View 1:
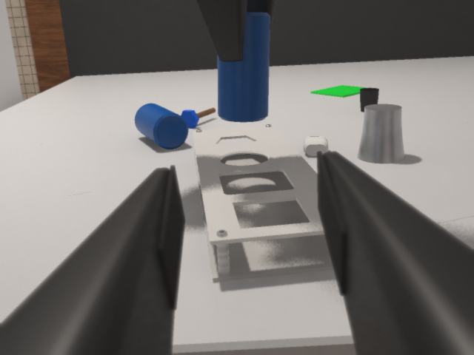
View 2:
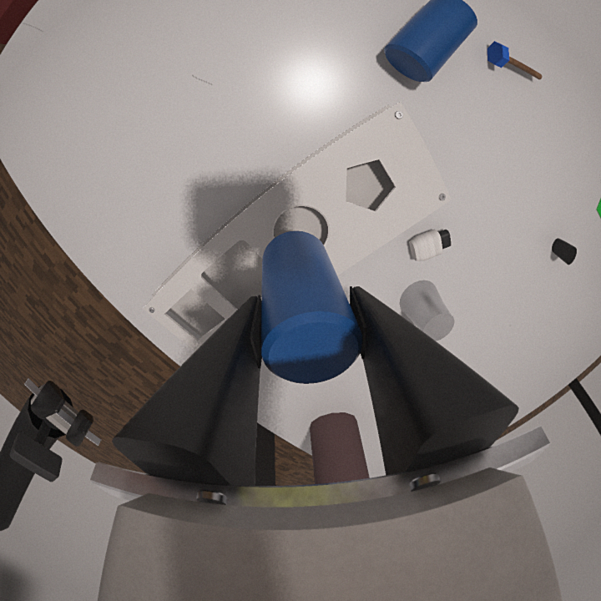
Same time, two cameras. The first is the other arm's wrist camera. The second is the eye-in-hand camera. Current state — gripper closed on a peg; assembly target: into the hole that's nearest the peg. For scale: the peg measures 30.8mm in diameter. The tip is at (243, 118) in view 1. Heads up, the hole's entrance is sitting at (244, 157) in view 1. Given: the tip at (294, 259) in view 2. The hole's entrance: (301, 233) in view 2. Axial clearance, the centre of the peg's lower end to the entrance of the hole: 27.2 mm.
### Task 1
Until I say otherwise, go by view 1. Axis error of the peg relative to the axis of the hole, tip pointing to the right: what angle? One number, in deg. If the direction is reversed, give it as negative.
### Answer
-2.9
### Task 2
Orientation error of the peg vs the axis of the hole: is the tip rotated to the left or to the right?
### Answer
left
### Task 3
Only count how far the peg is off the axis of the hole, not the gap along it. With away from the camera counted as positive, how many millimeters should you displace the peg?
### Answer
6.0 mm
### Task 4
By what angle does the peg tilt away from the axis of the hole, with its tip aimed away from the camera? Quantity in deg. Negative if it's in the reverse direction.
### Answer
-1.5
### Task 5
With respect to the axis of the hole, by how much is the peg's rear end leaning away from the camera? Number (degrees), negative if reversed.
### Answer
+1.5
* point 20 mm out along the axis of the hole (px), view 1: (242, 127)
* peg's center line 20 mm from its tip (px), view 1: (243, 85)
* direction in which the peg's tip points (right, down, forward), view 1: [0.00, 0.96, 0.29]
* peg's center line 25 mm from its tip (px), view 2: (300, 287)
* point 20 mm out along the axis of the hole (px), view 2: (303, 246)
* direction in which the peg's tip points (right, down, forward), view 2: [-0.11, -0.59, 0.80]
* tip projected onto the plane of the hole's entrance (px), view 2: (292, 238)
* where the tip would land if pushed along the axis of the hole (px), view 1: (244, 160)
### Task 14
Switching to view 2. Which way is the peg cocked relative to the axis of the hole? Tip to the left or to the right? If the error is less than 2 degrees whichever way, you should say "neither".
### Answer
left
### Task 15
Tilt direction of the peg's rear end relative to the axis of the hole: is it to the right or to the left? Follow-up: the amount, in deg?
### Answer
right, 2.5 degrees
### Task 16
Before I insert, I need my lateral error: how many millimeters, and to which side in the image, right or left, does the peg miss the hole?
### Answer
5.4 mm, left
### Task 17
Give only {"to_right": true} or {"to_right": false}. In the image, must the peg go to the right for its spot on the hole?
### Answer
{"to_right": true}
